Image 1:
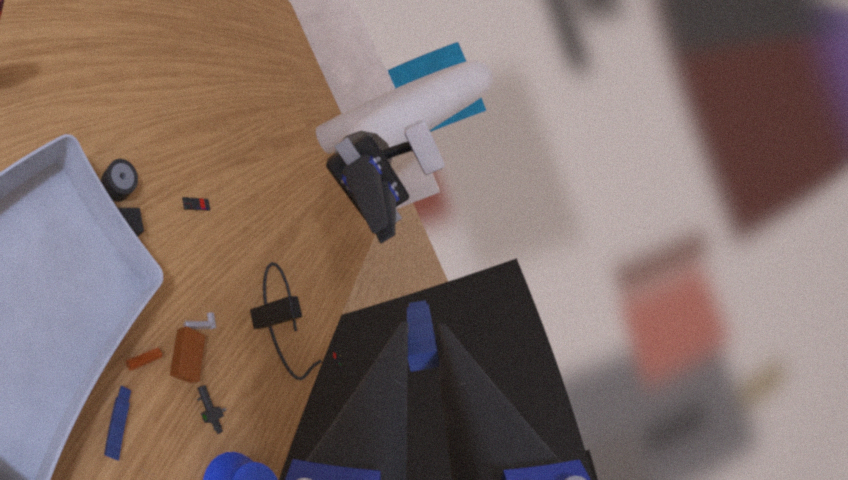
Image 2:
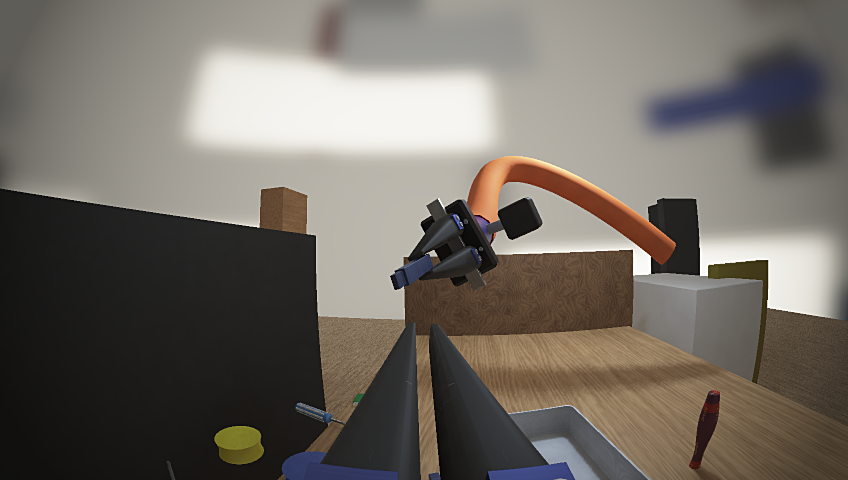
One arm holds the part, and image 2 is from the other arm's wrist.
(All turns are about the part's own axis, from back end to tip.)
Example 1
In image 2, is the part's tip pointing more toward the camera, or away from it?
Toward
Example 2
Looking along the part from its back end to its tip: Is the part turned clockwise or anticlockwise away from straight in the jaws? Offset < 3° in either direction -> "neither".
Anticlockwise
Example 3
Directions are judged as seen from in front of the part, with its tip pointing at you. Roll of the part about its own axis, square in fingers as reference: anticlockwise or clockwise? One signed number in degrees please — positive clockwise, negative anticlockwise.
13.3
